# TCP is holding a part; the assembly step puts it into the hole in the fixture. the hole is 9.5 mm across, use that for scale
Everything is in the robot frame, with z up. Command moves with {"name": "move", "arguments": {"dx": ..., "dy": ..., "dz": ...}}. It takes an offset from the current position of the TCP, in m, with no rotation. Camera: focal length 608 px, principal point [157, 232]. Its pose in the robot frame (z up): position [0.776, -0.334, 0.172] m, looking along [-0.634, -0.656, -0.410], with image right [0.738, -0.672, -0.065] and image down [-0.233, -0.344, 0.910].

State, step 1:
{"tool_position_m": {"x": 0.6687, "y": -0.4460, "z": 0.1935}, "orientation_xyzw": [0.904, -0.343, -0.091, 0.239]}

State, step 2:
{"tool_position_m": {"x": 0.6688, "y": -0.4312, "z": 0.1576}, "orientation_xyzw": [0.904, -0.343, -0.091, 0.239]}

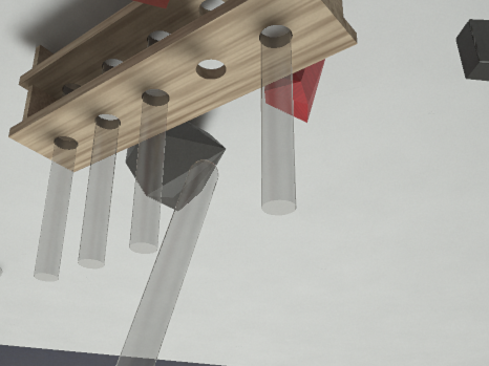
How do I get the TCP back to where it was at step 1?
{"name": "move", "arguments": {"dx": -0.0001, "dy": -0.0148, "dz": 0.0359}}
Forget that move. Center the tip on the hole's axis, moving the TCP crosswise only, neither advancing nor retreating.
{"name": "move", "arguments": {"dx": -0.0011, "dy": -0.0013, "dz": 0.0000}}
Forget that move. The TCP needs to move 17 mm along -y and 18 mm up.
{"name": "move", "arguments": {"dx": 0.0000, "dy": -0.0170, "dz": 0.0180}}
